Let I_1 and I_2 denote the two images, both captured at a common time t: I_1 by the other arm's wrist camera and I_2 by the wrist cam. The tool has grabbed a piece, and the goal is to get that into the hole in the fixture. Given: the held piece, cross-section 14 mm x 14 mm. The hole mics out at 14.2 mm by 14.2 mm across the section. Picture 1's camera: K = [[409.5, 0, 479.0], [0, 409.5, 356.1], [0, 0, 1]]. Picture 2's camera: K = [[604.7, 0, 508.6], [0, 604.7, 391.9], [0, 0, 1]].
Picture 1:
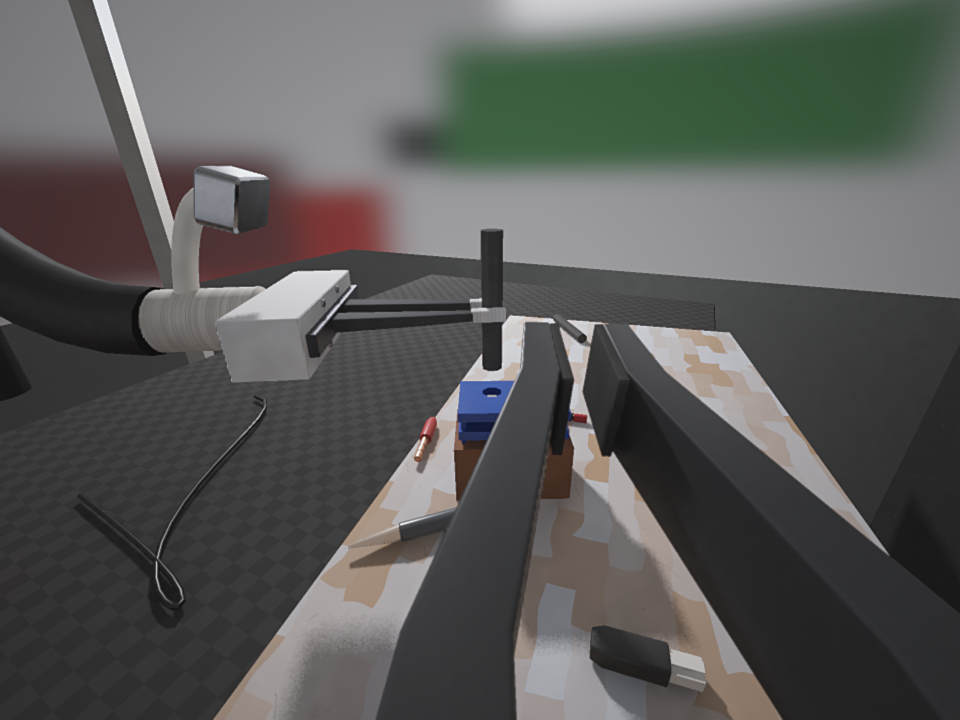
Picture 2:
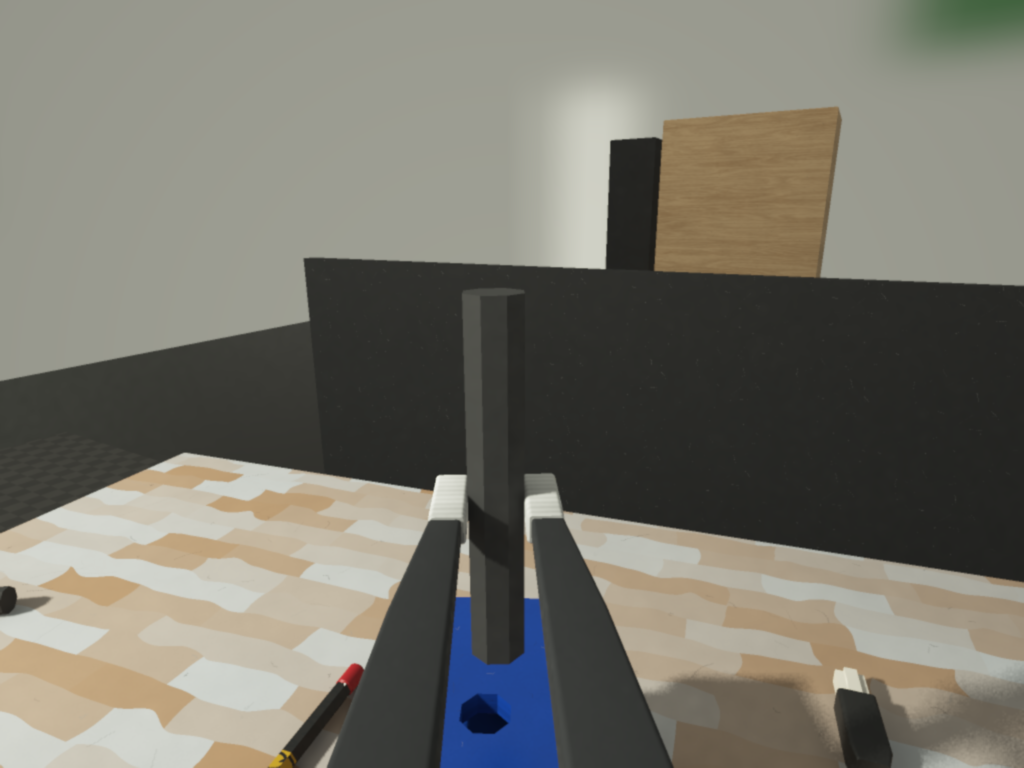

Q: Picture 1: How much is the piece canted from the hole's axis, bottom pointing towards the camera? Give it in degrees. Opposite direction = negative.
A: 0
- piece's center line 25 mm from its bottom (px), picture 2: (497, 564)
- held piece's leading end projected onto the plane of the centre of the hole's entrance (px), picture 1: (492, 394)
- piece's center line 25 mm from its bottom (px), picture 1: (492, 334)
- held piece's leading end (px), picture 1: (492, 367)
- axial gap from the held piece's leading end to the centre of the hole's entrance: 22.4 mm
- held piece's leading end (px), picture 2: (498, 646)
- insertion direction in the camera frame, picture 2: [0.01, 0.96, 0.28]
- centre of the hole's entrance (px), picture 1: (491, 391)

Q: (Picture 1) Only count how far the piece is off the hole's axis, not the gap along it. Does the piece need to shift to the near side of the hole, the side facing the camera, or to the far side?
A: far

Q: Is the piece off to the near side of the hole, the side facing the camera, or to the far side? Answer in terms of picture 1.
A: near
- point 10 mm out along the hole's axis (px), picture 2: (484, 683)

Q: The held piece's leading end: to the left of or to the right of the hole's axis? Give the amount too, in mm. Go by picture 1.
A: 0.2 mm right
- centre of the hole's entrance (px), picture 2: (485, 713)
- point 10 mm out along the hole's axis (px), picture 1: (491, 380)
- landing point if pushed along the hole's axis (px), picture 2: (498, 713)
